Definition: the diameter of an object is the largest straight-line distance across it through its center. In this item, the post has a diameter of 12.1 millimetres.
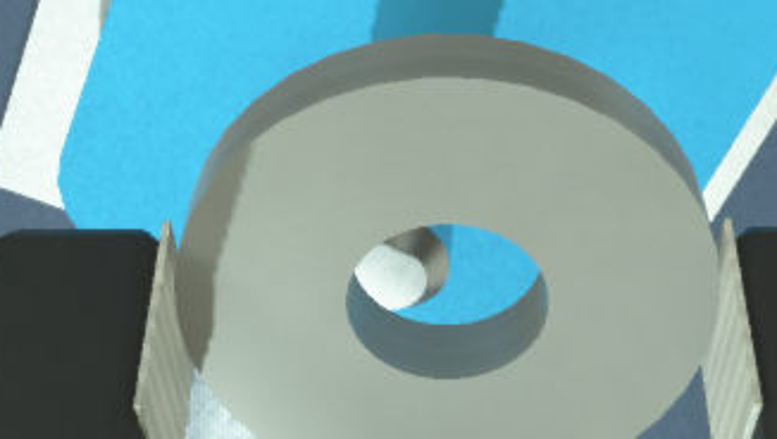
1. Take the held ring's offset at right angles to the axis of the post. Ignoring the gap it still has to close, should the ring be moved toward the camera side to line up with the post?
No
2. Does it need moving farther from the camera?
Yes.
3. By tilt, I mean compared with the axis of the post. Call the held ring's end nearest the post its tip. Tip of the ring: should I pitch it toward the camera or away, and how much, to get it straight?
Toward, 2°
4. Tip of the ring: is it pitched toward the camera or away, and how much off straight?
Away, 2°
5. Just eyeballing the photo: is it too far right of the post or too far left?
It's too far right.
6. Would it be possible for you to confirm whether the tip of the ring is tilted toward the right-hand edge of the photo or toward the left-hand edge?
It is tilted toward the left-hand edge.
